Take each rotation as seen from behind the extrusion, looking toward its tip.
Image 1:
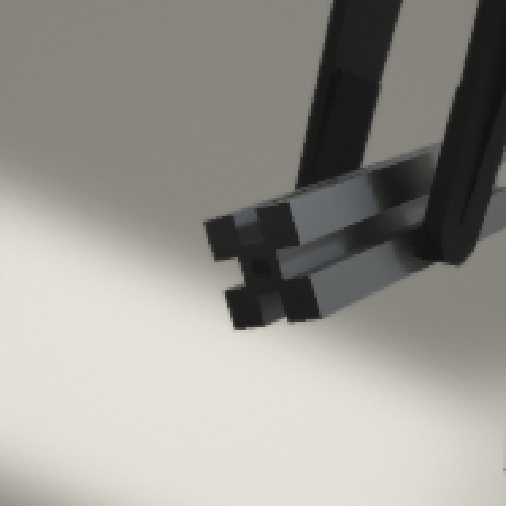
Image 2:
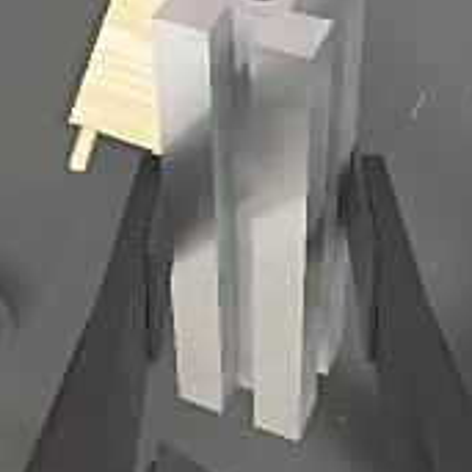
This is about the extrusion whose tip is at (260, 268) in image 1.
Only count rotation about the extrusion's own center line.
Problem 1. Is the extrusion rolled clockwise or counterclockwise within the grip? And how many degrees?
clockwise, 22 deg
